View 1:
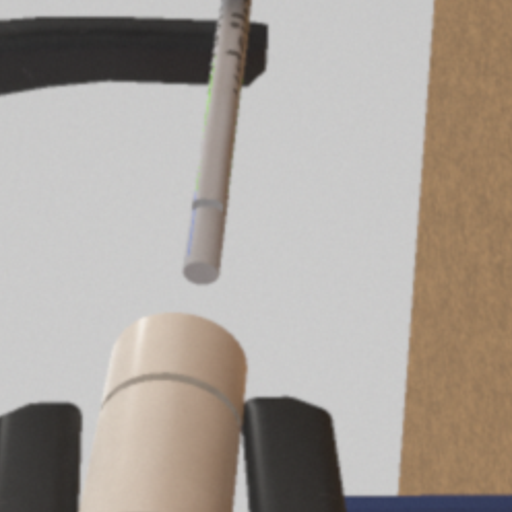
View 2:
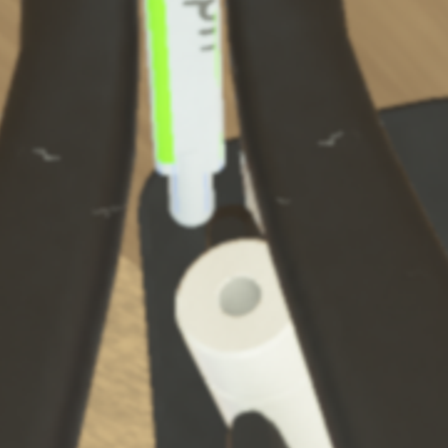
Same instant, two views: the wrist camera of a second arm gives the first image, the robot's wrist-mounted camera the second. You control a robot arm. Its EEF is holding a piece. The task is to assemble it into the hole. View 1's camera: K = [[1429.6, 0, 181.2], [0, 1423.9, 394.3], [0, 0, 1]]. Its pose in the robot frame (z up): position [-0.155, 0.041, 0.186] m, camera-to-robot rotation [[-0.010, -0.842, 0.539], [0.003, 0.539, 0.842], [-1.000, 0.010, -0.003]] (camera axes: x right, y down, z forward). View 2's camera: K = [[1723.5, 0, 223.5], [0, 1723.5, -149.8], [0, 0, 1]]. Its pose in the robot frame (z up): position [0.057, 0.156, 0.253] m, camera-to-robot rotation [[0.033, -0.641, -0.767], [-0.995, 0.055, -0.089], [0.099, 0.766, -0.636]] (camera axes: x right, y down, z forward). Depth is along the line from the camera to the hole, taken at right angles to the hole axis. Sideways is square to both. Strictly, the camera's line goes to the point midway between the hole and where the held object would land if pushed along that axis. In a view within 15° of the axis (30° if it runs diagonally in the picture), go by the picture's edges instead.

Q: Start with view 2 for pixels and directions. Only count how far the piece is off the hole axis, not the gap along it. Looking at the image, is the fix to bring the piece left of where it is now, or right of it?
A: The fix is to bring it right.

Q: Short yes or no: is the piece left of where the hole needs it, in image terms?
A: Yes

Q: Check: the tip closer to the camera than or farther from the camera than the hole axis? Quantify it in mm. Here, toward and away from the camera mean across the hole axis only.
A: Farther, 0.8 mm

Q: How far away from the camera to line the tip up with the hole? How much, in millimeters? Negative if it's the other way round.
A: -0.8

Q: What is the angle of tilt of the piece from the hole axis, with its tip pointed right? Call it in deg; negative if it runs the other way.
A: -12

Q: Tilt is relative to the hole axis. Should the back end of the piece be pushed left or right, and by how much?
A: Left, 12°
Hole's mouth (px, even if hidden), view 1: (179, 362)
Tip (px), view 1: (200, 273)
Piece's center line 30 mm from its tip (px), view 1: (229, 56)
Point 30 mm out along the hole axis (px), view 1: (209, 168)
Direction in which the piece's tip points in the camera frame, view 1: [-0.11, 0.82, -0.57]
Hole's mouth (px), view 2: (239, 295)
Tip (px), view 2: (191, 208)
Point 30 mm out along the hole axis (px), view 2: (153, 97)
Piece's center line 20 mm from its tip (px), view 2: (184, 54)
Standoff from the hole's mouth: 13.7 mm
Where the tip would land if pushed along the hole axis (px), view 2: (228, 291)
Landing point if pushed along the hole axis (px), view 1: (186, 370)
